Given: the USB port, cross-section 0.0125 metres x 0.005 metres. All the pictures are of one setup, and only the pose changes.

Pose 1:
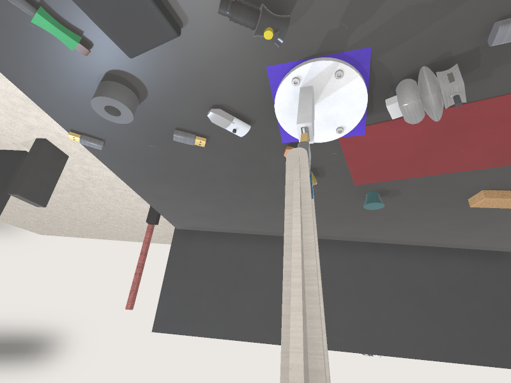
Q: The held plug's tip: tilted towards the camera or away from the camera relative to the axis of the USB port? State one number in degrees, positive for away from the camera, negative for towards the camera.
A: 6
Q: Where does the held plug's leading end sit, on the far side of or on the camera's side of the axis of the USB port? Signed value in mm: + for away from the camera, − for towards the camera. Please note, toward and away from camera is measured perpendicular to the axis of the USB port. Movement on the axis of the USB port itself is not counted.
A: 3.4
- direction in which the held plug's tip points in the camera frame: [0.19, -0.68, 0.71]

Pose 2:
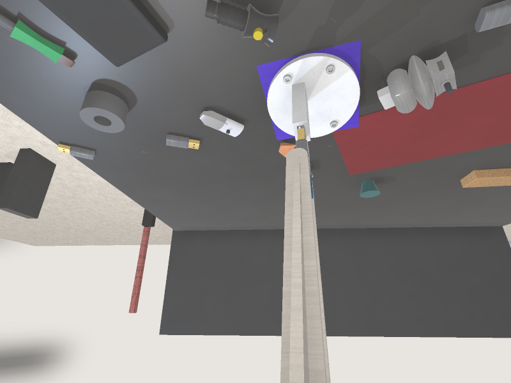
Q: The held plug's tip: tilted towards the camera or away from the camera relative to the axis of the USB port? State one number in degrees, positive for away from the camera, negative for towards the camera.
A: 0
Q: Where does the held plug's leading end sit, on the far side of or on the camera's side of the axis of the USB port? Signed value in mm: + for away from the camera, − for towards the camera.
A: 0.0
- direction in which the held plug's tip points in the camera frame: [0.08, -0.78, 0.62]

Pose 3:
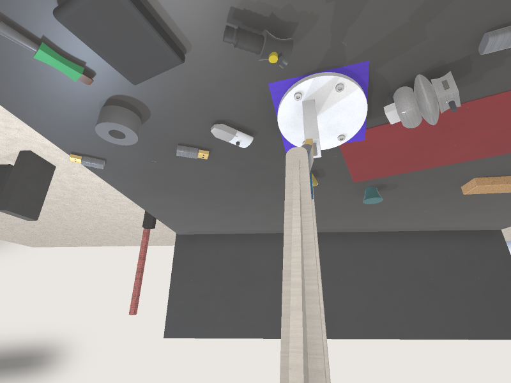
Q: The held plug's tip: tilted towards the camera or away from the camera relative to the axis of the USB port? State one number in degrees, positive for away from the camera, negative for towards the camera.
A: 18
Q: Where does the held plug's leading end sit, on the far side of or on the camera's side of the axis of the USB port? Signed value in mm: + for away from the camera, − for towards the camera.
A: -5.5
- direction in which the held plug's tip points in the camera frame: [0.32, -0.55, 0.77]
